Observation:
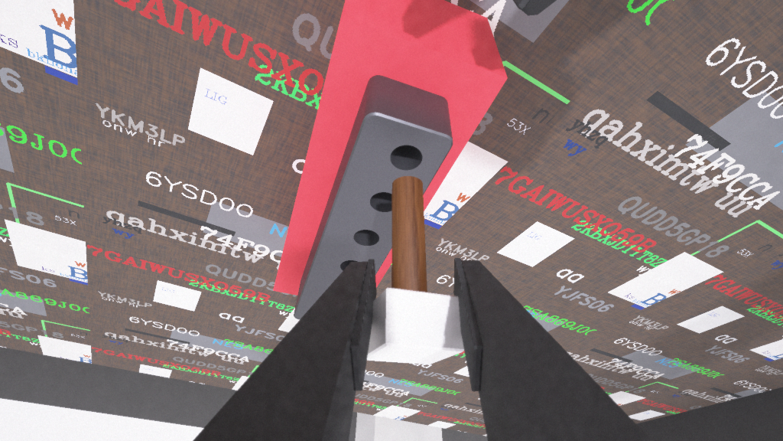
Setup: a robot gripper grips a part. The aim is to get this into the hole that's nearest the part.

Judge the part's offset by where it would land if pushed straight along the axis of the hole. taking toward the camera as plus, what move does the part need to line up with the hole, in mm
-3.7 mm
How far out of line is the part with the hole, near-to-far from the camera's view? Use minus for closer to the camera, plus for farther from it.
-3.7 mm
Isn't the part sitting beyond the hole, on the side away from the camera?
No
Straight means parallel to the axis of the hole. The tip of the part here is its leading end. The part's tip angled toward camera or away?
toward
